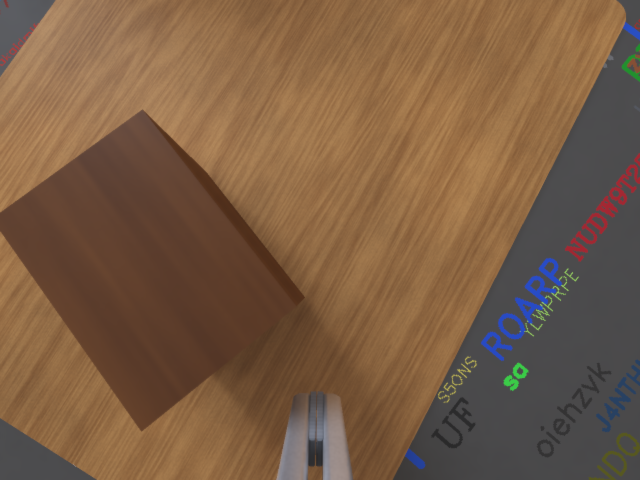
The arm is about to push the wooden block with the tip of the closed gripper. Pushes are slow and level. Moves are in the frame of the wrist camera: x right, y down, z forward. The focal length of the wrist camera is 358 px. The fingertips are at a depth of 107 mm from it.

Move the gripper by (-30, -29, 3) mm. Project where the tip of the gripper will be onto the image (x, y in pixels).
(220, 304)

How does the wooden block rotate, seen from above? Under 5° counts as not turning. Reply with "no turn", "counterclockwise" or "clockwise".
no turn

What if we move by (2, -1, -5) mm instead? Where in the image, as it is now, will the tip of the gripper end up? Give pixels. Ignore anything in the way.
(322, 408)

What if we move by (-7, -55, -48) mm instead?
(268, 204)

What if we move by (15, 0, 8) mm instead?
(363, 392)
